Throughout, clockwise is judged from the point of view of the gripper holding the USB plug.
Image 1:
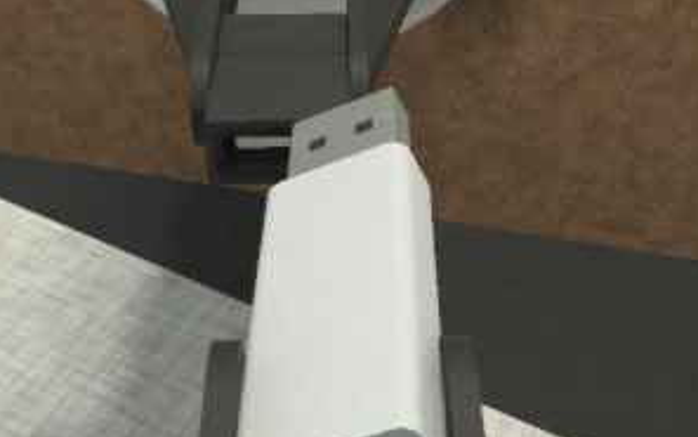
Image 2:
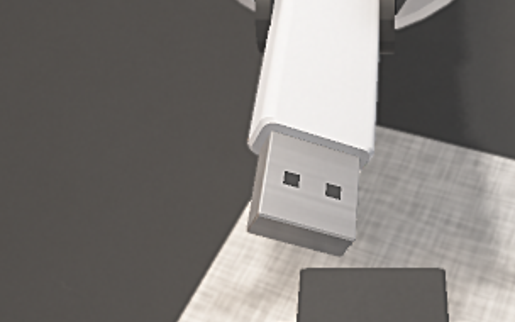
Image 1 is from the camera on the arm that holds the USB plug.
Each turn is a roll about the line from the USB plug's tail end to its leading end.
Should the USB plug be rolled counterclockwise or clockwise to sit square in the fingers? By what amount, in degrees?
Clockwise, 25 degrees

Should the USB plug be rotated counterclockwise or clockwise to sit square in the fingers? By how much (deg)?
Clockwise, 25 degrees
